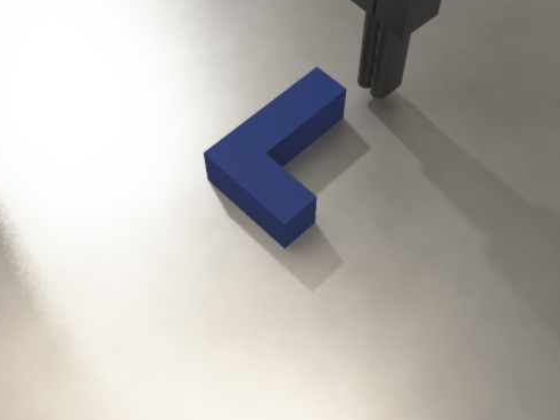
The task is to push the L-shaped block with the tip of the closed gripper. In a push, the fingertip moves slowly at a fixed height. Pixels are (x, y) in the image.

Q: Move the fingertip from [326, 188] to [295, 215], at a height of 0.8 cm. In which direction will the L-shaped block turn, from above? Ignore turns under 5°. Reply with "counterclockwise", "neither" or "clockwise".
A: clockwise
